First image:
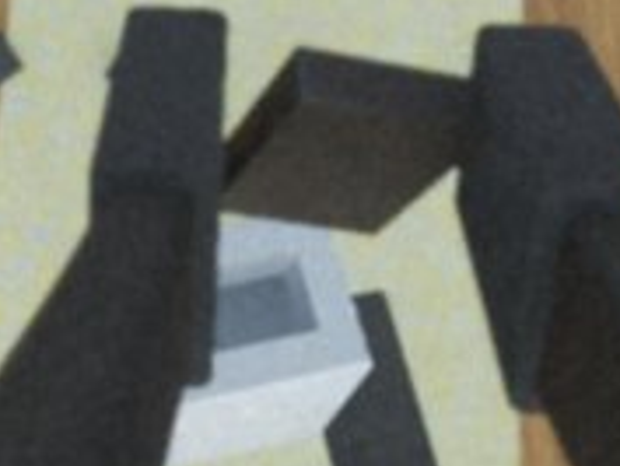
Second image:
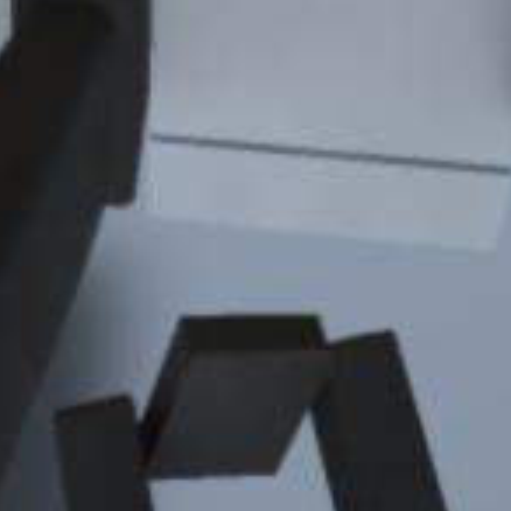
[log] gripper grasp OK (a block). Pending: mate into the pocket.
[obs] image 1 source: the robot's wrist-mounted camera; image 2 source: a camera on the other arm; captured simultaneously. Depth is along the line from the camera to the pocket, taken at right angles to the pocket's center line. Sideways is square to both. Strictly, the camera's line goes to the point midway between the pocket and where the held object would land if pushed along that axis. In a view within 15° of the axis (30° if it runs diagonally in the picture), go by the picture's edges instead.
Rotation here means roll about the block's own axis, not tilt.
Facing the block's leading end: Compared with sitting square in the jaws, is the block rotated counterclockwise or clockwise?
Clockwise
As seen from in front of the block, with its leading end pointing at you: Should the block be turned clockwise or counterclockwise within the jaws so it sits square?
Counterclockwise
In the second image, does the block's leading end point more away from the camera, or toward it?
Toward
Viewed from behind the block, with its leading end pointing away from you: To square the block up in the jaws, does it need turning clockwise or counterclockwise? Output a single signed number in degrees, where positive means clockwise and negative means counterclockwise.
2
